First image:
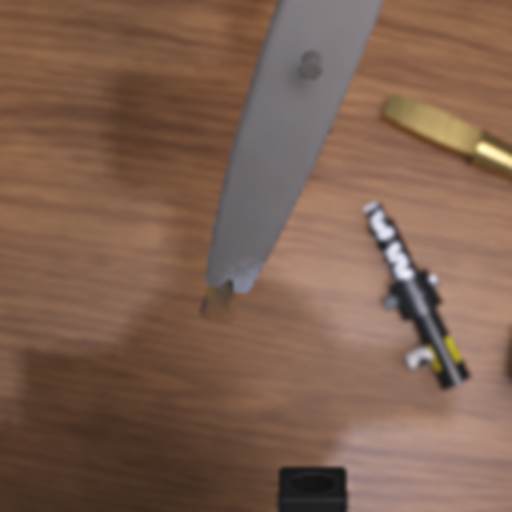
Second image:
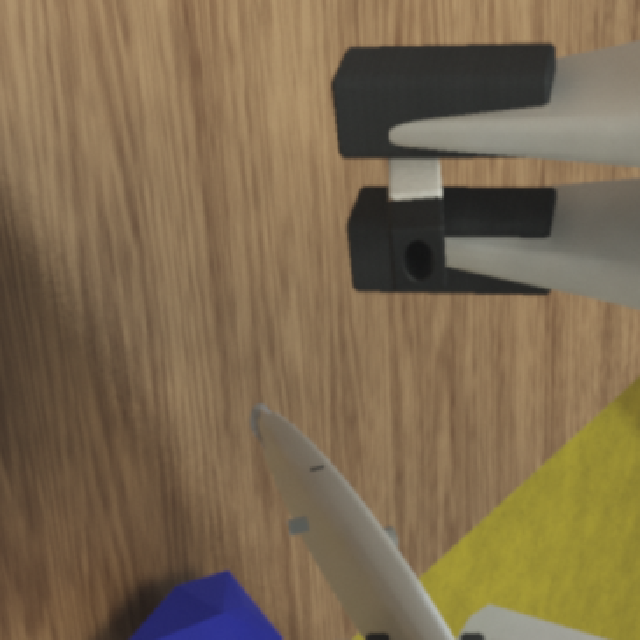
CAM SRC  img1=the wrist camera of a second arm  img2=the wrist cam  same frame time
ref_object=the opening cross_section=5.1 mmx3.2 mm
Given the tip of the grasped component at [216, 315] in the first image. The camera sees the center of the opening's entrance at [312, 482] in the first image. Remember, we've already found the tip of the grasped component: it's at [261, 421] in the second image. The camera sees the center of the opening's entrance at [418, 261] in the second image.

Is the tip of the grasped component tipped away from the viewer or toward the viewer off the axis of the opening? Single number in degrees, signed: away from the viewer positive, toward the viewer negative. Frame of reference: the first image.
19
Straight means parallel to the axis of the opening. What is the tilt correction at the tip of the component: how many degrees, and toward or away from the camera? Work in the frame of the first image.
19° toward the camera
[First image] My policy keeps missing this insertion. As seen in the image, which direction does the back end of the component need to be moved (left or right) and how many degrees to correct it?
Left, 16 degrees
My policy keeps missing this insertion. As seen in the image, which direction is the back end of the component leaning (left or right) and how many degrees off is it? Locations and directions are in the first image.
Right, 16 degrees
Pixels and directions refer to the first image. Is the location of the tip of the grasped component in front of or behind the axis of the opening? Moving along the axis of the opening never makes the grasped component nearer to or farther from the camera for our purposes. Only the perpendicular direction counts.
behind
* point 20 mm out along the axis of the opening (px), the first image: [312, 337]
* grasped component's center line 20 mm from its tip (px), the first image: [256, 201]
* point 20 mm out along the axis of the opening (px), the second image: [422, 359]
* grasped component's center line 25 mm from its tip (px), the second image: [309, 492]
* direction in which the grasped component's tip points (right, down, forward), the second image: [-0.23, -0.29, 0.93]
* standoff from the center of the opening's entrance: 12 mm
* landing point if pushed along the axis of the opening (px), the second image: [268, 364]
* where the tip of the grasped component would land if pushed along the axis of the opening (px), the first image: [221, 389]
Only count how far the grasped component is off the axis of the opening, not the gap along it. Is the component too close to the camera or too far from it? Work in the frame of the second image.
Too far
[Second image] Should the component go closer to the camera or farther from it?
Closer
